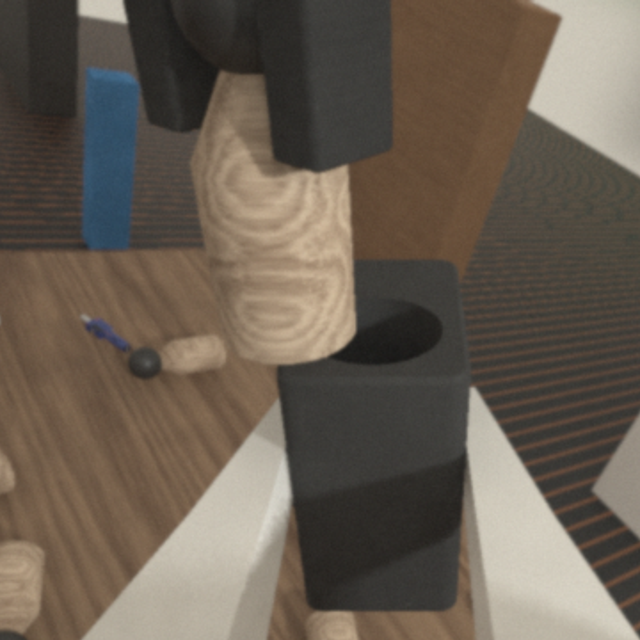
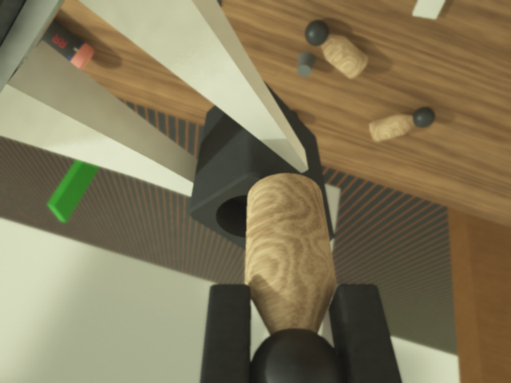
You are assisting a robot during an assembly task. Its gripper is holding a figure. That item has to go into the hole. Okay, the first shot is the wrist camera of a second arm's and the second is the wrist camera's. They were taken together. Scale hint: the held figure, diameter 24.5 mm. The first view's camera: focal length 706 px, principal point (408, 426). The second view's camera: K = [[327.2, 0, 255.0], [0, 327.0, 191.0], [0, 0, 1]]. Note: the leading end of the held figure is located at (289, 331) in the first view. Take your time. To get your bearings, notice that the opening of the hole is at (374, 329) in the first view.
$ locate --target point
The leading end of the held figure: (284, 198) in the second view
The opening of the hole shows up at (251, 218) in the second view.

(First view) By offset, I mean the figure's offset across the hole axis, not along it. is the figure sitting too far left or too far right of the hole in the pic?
too far left
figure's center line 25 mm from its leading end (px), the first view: (274, 196)
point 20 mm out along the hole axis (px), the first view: (371, 224)
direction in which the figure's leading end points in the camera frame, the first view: [0.00, 0.80, 0.60]
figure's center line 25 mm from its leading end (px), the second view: (289, 265)
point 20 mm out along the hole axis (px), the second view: (250, 268)
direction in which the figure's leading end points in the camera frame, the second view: [0.01, -0.74, 0.67]
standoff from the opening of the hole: 0.2 mm
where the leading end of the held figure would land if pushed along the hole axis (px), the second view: (284, 198)
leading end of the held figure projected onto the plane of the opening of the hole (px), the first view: (289, 331)
